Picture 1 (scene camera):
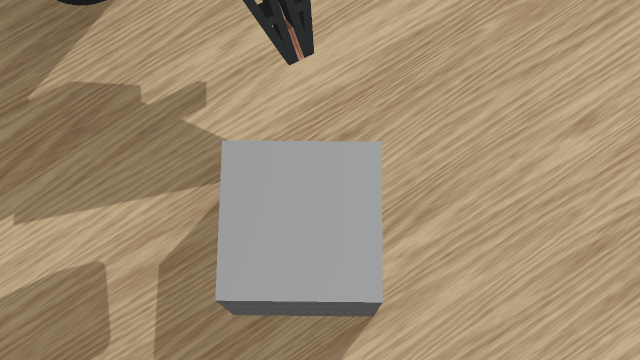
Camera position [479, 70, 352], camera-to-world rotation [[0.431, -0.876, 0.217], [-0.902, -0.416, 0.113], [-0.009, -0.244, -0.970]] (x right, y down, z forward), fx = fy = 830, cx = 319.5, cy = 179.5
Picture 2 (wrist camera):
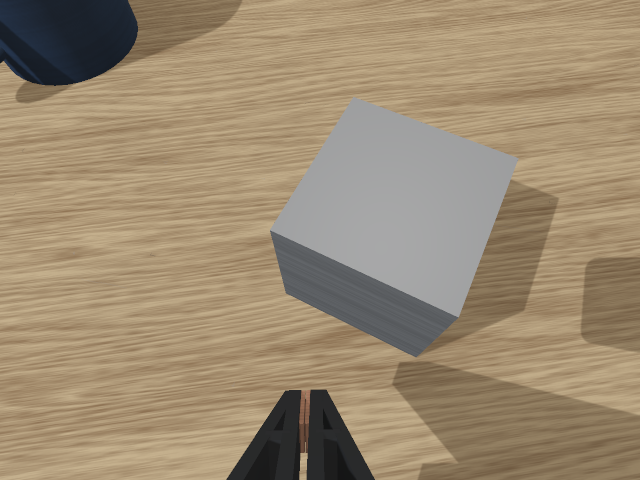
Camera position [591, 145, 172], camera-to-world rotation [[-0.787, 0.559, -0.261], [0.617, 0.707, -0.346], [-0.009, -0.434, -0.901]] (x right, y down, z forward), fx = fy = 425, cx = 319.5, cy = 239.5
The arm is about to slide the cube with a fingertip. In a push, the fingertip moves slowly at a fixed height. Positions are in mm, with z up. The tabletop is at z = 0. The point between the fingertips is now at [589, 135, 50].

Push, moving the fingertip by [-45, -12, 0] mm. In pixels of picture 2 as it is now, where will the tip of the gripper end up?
[399, 274]

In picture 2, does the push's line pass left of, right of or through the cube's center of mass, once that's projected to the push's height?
Right of it

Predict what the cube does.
It slides, and turns counterclockwise by about 10° (seen from above).

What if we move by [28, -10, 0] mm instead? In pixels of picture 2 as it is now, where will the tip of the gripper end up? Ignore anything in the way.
[195, 444]

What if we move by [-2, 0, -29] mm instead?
[315, 406]
